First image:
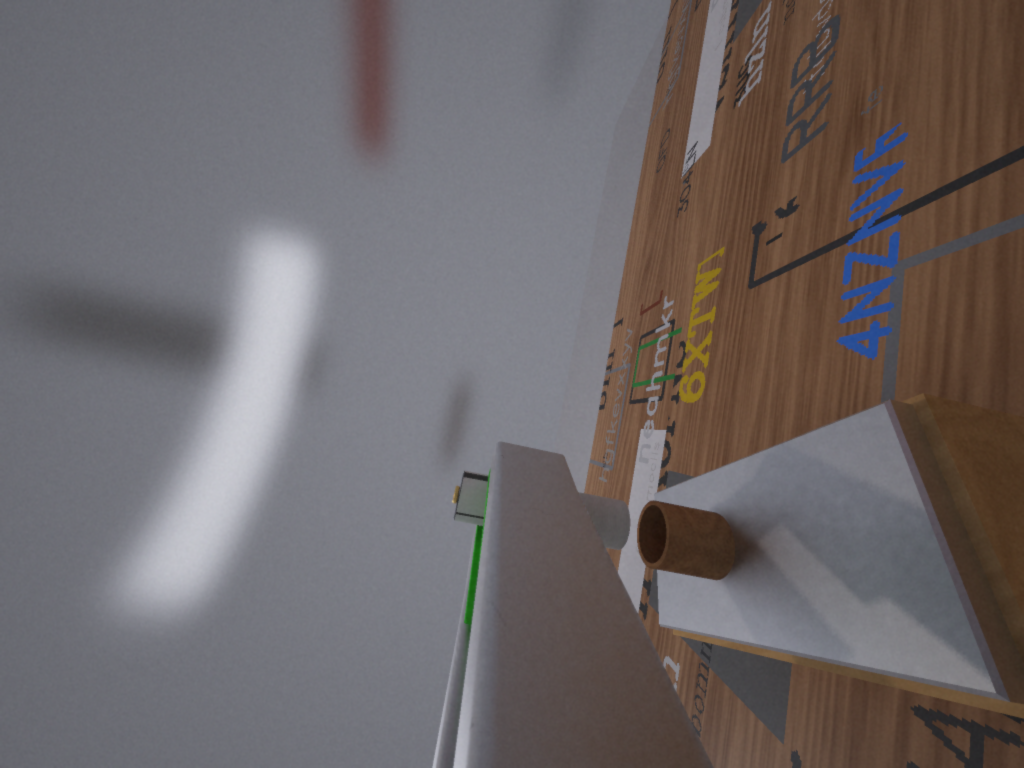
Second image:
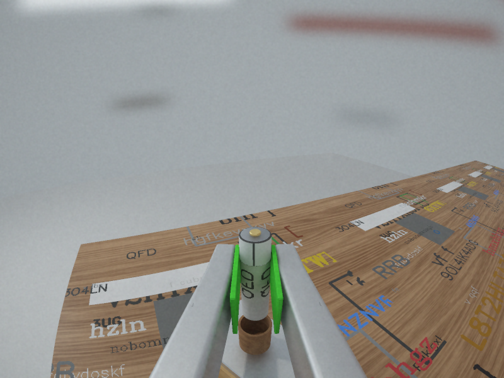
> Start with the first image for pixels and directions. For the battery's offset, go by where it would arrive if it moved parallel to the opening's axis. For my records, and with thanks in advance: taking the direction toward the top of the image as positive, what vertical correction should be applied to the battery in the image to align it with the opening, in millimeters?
-0.7 mm
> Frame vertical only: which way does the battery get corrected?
Toward the bottom
